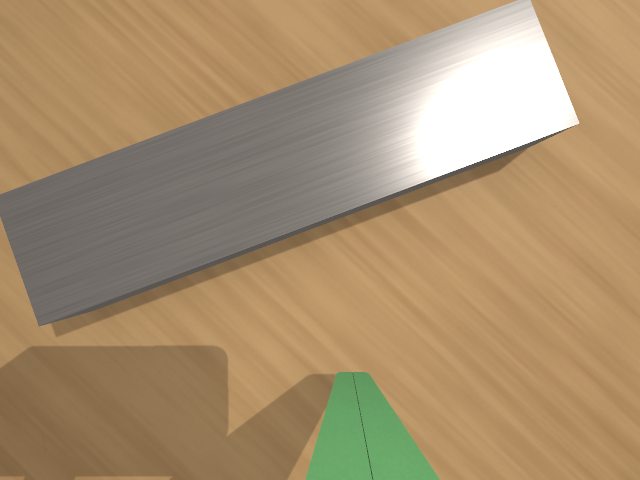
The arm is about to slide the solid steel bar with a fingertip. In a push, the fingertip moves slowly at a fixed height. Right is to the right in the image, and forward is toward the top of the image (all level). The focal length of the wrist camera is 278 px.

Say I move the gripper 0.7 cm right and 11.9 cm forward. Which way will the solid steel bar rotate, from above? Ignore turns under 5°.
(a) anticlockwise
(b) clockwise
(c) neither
a

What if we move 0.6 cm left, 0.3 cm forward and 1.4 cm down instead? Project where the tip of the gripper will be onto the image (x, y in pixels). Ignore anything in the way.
(332, 352)
